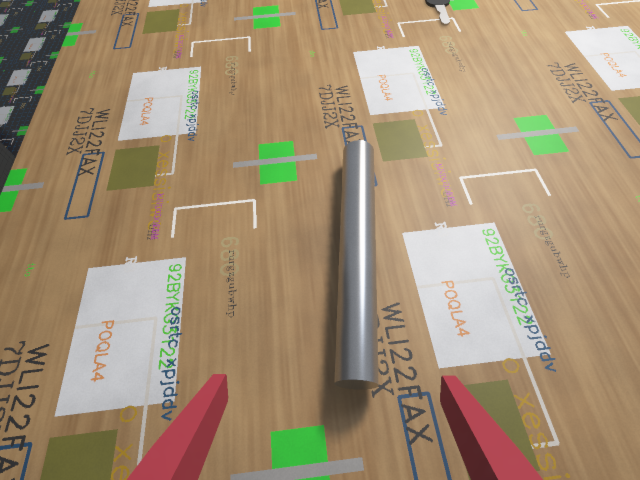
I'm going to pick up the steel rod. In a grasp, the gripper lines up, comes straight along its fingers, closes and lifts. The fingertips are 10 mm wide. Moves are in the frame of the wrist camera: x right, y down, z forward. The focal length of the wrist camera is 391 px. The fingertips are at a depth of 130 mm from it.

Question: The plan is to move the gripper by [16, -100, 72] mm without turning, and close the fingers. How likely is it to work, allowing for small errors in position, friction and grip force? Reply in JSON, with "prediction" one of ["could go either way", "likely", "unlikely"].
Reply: {"prediction": "unlikely"}

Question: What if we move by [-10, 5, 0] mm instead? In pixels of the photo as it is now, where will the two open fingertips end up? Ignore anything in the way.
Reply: [197, 401] and [410, 402]

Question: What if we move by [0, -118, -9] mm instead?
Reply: [221, 22] and [449, 16]

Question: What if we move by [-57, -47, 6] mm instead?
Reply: [70, 246] and [271, 245]
